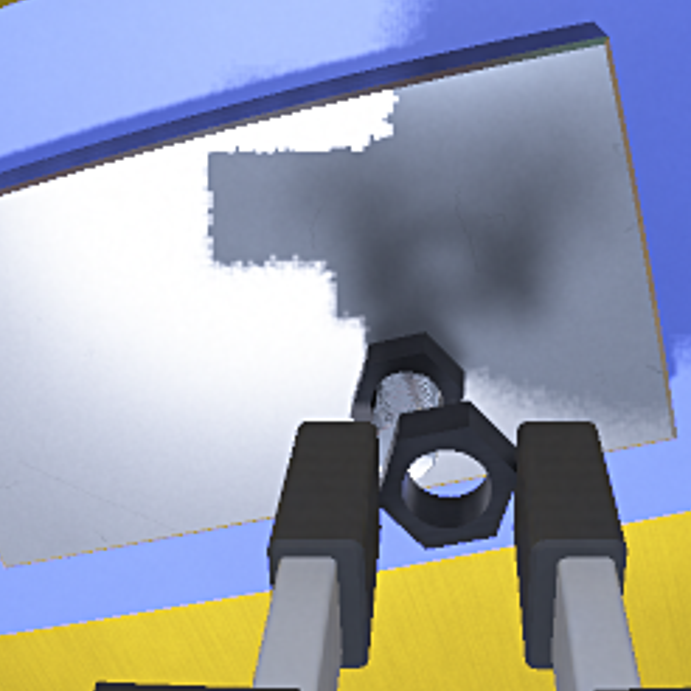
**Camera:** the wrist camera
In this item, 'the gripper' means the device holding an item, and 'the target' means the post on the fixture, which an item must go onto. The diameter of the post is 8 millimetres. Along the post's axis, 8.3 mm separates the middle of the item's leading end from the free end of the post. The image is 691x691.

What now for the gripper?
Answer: Shift the item 4.9 mm left and 3.9 mm away from the camera. Then slide it straight on.
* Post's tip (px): (403, 452)
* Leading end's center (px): (448, 459)
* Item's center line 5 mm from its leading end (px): (447, 481)
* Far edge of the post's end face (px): (402, 481)
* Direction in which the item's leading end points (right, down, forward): [0.04, -0.43, 0.90]
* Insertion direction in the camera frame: [0.02, -0.46, 0.89]
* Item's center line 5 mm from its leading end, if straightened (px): (448, 483)
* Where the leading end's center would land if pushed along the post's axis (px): (448, 423)
